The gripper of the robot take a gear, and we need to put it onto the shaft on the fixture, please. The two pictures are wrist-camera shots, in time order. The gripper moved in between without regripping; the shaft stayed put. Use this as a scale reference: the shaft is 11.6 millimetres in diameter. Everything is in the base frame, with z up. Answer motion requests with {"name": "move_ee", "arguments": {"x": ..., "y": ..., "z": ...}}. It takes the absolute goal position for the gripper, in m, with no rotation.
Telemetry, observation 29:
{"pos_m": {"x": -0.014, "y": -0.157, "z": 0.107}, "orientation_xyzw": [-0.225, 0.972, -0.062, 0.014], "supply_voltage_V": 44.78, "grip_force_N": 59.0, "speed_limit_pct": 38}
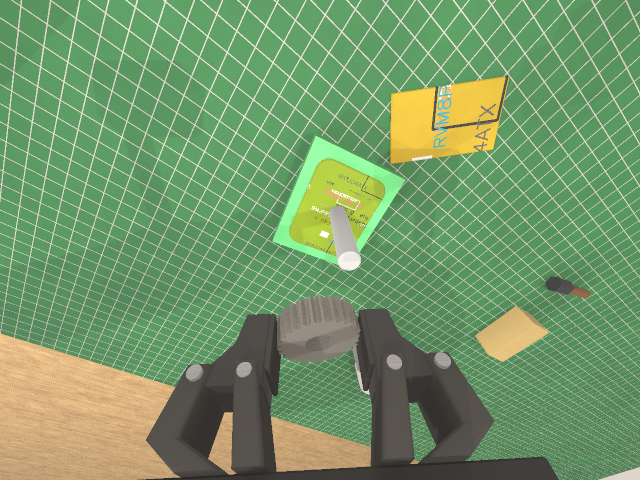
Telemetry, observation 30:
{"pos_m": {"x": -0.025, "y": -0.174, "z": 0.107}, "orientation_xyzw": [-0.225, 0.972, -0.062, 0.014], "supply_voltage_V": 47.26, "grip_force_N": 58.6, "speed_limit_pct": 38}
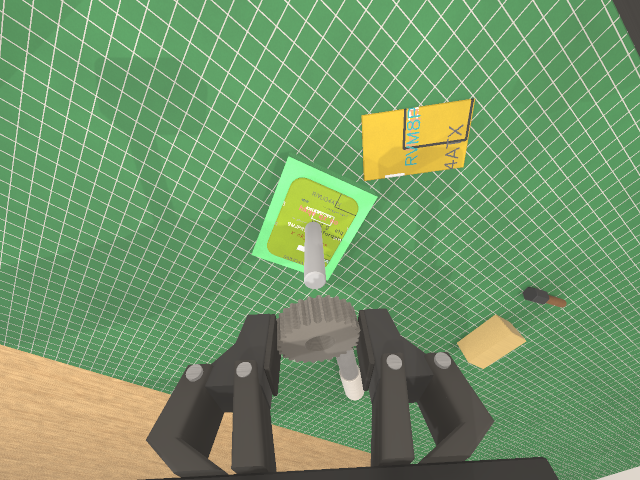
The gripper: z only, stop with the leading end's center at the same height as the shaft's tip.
{"name": "move_ee", "arguments": {"x": -0.025, "y": -0.174, "z": 0.081}}

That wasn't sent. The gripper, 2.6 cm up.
{"name": "move_ee", "arguments": {"x": -0.025, "y": -0.174, "z": 0.133}}

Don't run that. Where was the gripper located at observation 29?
{"x": -0.014, "y": -0.157, "z": 0.107}
